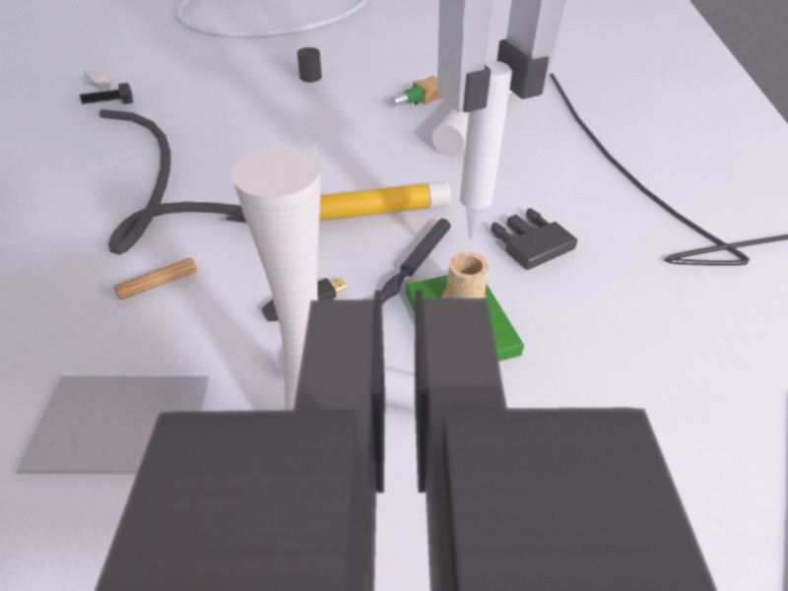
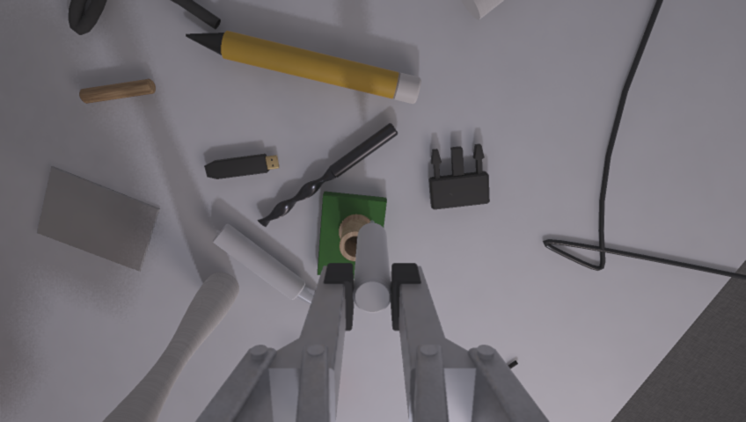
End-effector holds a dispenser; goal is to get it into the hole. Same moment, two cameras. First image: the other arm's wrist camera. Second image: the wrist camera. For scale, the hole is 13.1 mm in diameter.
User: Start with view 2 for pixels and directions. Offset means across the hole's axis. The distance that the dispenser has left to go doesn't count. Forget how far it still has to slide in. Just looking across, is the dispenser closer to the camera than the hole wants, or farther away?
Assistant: closer
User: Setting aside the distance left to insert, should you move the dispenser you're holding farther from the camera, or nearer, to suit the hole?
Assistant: Farther
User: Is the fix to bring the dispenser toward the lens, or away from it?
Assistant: Away from the lens, 16.0 mm.
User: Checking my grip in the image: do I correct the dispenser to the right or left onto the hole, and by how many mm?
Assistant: Left, 8.7 mm
